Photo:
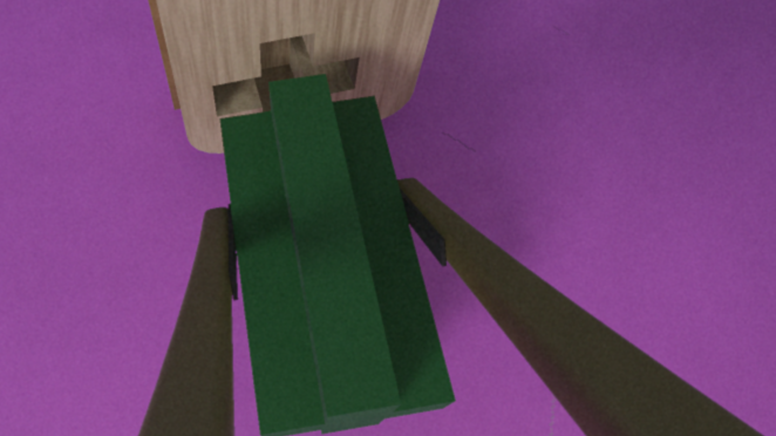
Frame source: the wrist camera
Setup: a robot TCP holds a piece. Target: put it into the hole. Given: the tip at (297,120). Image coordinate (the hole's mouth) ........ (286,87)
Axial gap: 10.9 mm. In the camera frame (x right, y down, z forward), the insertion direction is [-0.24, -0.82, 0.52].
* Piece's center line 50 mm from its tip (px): (340,340)
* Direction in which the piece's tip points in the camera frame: [-0.16, -0.87, 0.47]
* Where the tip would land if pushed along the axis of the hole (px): (286,83)
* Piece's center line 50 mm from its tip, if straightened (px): (364,331)
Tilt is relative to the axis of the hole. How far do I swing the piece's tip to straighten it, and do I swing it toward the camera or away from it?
3°, away from the camera
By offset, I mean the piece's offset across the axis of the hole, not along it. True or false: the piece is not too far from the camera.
True
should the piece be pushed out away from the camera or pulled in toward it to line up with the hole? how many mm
pushed out away from the camera, 1.5 mm
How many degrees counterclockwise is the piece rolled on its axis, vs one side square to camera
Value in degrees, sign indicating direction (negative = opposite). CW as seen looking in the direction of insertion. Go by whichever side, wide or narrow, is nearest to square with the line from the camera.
-5
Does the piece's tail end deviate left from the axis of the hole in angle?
Yes
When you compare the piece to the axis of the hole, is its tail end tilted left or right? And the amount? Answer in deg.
Left, 6°
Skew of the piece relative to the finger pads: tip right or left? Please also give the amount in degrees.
0°
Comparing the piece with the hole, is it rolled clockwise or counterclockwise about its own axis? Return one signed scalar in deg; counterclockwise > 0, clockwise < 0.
2
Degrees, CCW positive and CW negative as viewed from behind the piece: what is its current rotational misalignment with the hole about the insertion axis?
2°
